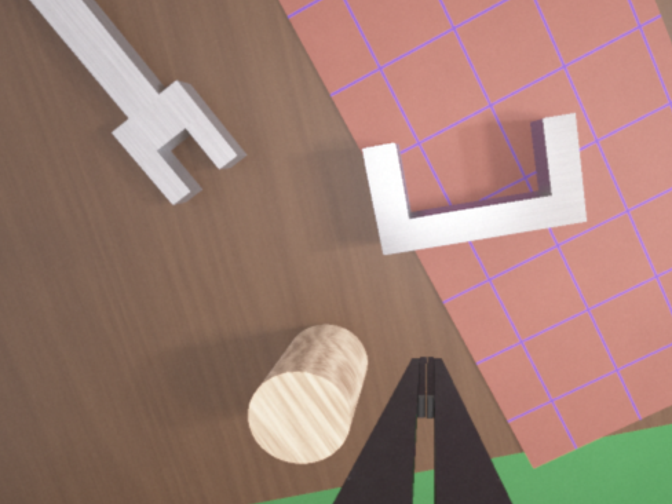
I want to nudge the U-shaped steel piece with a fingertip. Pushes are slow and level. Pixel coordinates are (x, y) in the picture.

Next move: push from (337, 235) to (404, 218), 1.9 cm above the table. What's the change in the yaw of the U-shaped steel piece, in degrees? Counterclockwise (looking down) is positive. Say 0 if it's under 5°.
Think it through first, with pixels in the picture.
In the picture, it goes mostly right.
The center of mass is at (476, 197).
The push's line passes through the center of mass.
Pushing right, through the center of mass, slides it with almost no turn.
Answer: 0
